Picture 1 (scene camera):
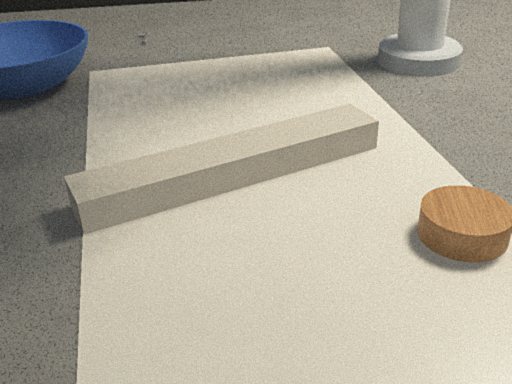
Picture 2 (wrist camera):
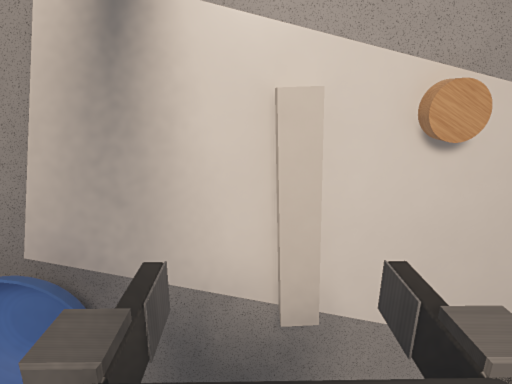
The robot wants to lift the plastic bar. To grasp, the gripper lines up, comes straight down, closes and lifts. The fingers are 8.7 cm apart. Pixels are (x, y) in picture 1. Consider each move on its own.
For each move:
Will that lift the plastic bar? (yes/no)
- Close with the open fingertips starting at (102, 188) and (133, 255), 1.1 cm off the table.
no
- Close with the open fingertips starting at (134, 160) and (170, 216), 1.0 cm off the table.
yes
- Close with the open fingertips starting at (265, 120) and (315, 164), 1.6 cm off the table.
yes
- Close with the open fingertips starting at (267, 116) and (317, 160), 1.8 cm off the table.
yes
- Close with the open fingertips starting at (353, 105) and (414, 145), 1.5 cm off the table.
no
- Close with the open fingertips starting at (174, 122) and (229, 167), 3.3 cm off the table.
no
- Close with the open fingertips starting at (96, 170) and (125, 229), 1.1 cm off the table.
yes
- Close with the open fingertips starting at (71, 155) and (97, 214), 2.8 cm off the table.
no
